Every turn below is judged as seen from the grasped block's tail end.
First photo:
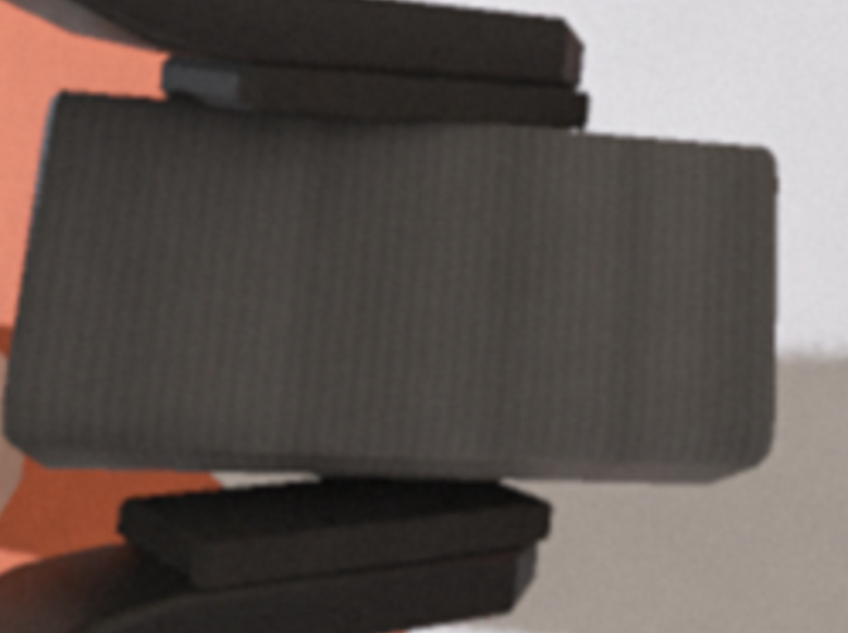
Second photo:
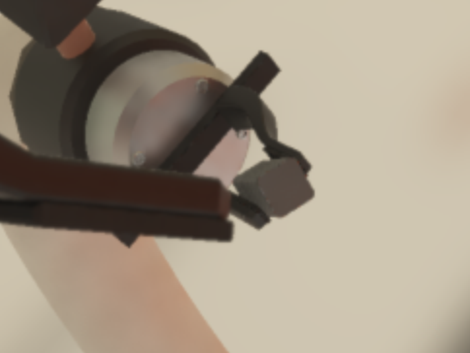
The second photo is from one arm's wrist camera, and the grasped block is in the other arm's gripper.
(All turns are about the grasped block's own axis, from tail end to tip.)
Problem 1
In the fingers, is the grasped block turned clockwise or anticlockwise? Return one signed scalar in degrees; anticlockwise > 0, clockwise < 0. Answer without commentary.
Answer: 18

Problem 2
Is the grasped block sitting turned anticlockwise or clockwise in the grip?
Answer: anticlockwise
